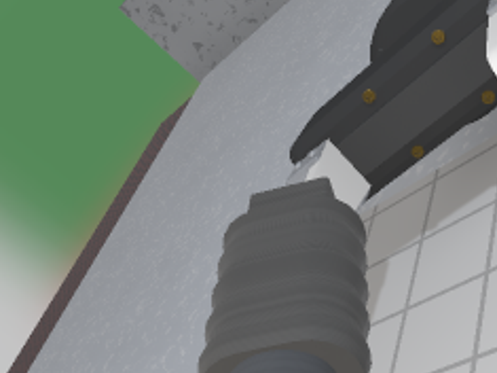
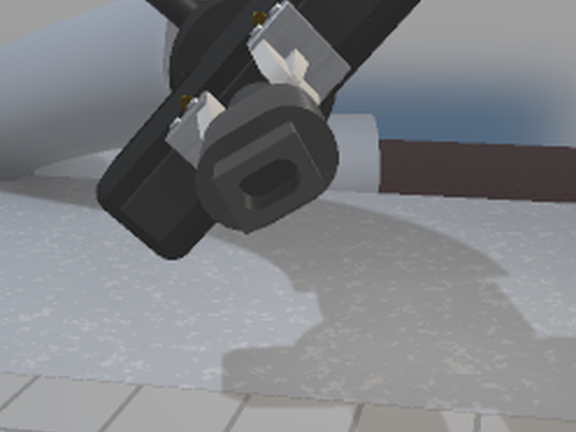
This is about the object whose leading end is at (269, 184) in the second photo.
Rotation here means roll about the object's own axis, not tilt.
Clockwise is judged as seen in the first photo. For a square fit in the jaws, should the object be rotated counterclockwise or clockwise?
Clockwise
